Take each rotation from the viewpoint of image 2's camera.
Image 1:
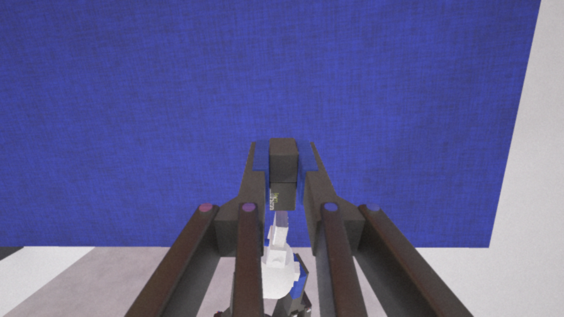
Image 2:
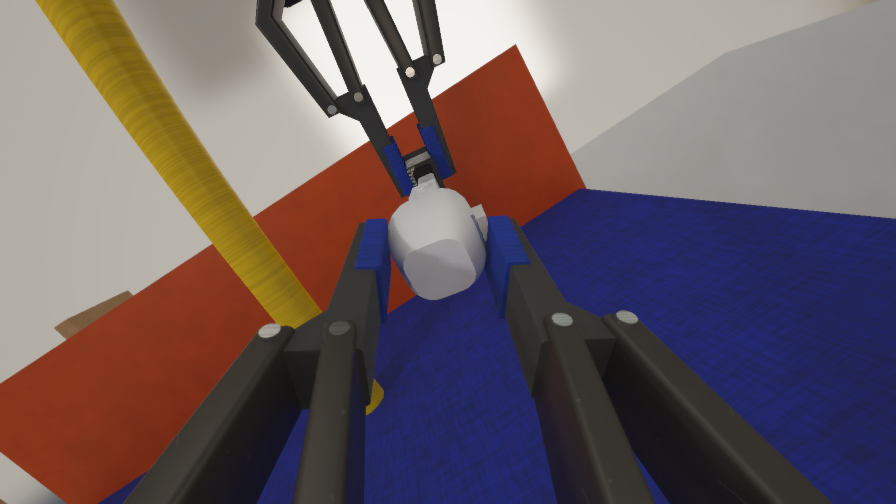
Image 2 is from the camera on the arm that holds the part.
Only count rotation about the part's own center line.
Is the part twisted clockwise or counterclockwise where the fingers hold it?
Counterclockwise

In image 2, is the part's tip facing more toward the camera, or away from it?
Away
